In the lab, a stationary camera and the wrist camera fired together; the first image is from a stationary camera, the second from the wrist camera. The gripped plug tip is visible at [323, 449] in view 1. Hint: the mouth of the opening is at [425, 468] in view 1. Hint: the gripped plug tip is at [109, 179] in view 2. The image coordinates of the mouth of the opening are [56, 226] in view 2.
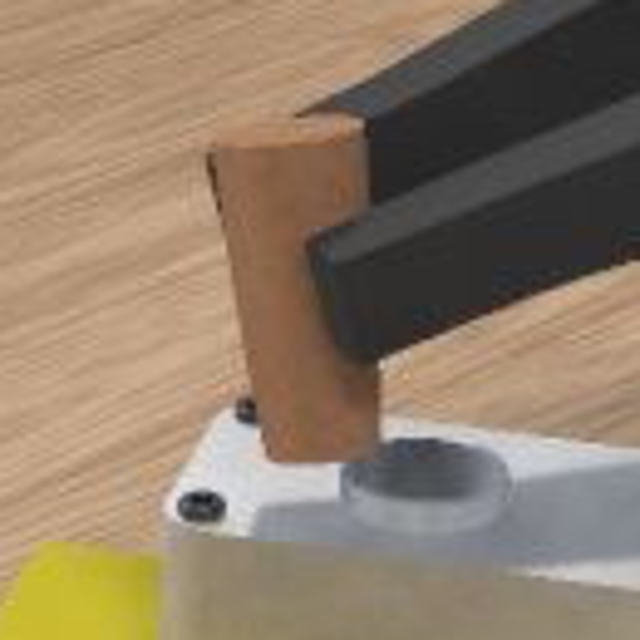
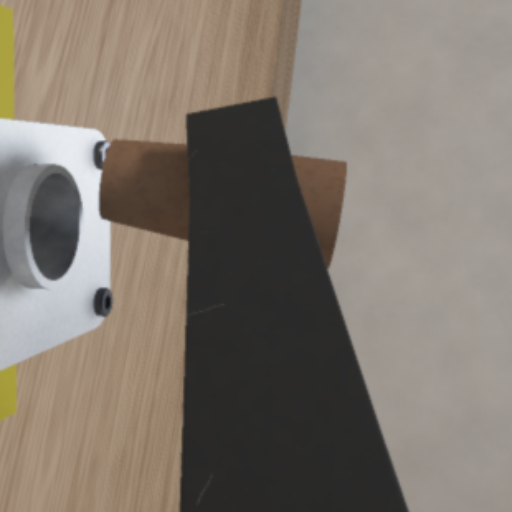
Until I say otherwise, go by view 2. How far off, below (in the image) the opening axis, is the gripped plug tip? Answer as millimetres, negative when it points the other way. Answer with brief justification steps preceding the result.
Tip at [109, 179], opening at [56, 226]
Gap along the axis ≈ 5.1 mm
Pushed straight in, it lands at [86, 179]
Its miss has a component of 47.9 px toward the top of the picture
Scale that way ≈ 5.19 px/mm
Offset = 47.9 / 5.19 = 9.2 mm
=> -9.2

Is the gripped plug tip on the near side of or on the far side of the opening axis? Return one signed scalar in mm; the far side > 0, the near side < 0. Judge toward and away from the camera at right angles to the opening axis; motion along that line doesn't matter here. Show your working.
View 2: tip at [109, 179], opening at [56, 226]
View 1: tip at [323, 449], opening at [425, 468]
Let g be the gap along the axis, d the offset away from view 2's camera, and s the offset downward in view 2
s ≈ -9.2 mm
In view 2 it looks 10.1 mm out along the axis: 0.88 g + 0.47 d + 0.02 s = 10.1
In view 1 it looks -14.0 mm across the axis (right is positive): -0.98 d + 0.21 s = -14.0
Solving: g = 5.1 mm, d = 12.3 mm
=> 12.3

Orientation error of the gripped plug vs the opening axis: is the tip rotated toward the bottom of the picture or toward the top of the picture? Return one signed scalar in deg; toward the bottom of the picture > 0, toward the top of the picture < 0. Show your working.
Tip at [109, 179]
30 mm back along its center line: [260, 203]
If it were straight, that would be at [258, 180]
The difference has a component of 22.6 px toward the bottom of the picture
At about 5.34 px/mm, that's 22.6 / 5.34 = 4.2 mm
Its rear end leans asin(4.2 / 30) = 8° that way, so its tip points toward the top of the picture
=> -8

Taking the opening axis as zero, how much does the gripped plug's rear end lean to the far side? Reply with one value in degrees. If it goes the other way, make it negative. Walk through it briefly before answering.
If it were straight, the gripped plug would be seen about 66° from end-on
It's seen about 77° from end-on
Its rear end leans 77 - 66 = 11° to the far side, so its tip points to the near side
=> 11
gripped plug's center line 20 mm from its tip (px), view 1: [307, 306]
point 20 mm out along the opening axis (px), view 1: [433, 336]
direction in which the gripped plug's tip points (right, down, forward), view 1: [0.10, 0.98, 0.16]
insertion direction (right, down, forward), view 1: [-0.08, 0.94, 0.33]
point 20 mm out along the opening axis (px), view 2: [157, 230]
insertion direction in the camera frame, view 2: [-0.93, -0.02, 0.36]
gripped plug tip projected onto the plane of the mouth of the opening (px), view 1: [322, 482]

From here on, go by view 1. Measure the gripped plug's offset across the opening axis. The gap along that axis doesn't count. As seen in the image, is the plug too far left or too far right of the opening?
Too far left

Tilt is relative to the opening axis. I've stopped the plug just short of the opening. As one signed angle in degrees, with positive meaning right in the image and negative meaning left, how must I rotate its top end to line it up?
10°

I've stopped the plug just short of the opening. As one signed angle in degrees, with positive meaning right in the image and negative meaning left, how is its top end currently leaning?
-10°
